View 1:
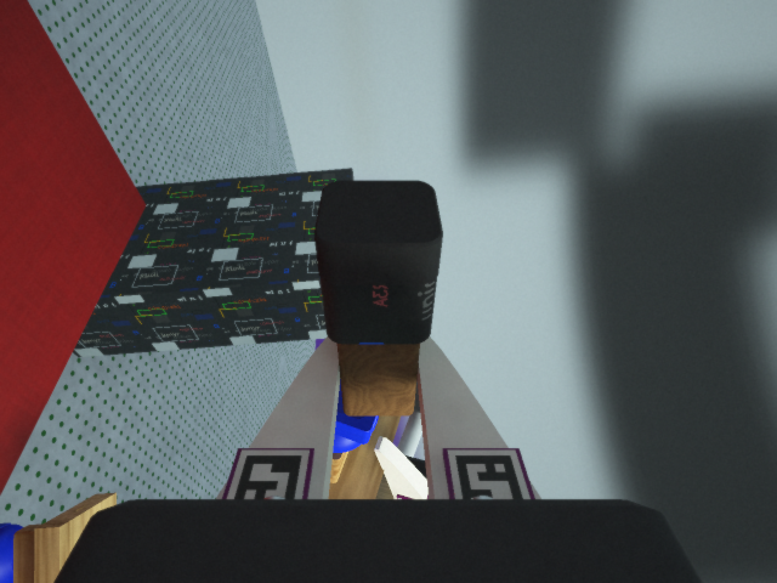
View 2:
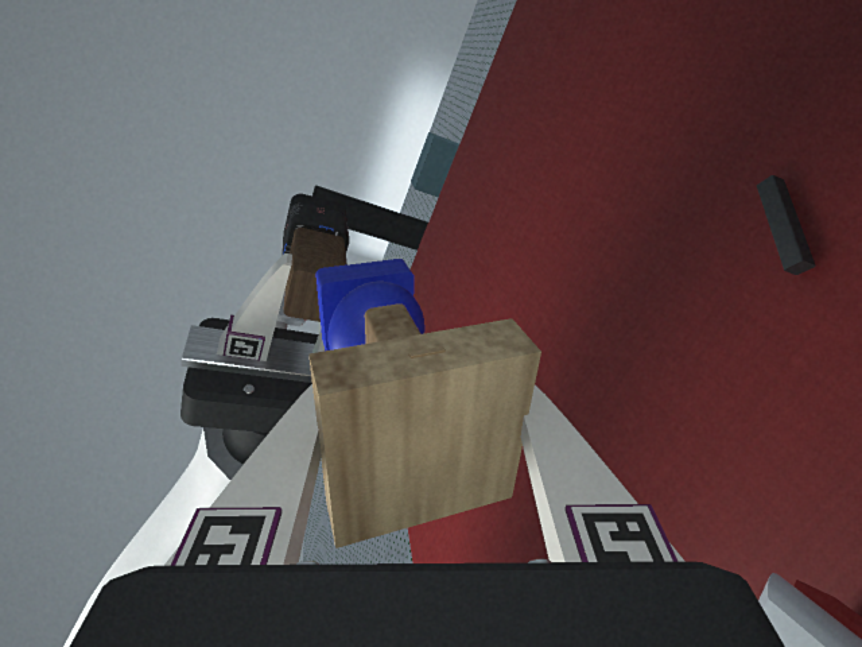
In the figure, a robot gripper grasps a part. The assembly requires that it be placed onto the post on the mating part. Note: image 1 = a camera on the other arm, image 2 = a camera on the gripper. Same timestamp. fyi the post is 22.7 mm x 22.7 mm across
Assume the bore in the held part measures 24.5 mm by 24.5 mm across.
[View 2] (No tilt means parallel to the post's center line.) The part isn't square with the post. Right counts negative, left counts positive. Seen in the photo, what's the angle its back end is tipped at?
-8°
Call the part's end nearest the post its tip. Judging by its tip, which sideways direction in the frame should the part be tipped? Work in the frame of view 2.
Right
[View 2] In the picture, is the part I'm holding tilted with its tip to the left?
Yes
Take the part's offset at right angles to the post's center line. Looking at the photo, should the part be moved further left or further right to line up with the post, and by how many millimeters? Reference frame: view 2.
Further left, 17.4 mm
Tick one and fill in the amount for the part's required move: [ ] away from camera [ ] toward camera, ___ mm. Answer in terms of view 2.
Away from camera, 10.4 mm
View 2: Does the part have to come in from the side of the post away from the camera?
No
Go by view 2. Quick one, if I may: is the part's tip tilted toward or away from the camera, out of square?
Away
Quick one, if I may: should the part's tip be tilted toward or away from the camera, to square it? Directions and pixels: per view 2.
Toward
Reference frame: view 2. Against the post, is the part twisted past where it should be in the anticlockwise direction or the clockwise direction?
anticlockwise
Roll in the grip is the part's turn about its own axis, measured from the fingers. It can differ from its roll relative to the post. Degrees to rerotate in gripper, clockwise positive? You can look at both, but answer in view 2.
-2°
